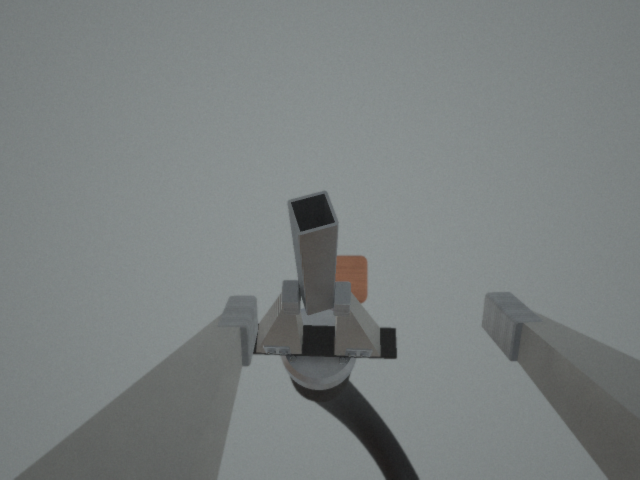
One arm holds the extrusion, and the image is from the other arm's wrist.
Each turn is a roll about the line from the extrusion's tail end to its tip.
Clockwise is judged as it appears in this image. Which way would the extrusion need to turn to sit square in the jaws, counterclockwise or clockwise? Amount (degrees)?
Clockwise, 19 deg
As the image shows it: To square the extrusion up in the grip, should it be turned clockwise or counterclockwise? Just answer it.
Clockwise
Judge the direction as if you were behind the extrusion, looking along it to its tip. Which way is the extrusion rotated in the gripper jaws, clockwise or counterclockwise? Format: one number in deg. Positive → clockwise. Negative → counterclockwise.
19
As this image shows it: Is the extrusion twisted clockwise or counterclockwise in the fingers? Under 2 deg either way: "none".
Counterclockwise
